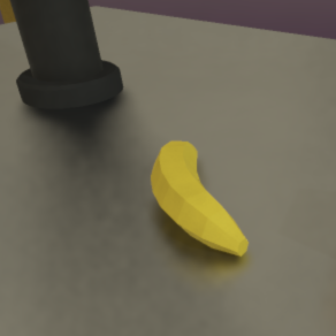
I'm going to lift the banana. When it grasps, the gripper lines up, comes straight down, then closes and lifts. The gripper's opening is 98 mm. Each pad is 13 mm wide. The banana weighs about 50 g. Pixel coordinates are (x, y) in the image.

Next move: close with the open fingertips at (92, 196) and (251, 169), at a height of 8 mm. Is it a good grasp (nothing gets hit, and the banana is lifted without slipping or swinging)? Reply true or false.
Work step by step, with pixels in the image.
Way in: clear.
The fingers overlap it by 17 mm from their tips.
Width at the pads: 28 mm
Once gripped, the pads press on it head-on.
Weight: about 50 g
Center of mass: (185, 186), 16 mm horizontally from the middle of where it's gripped
The pads can hold that.
Answer: true
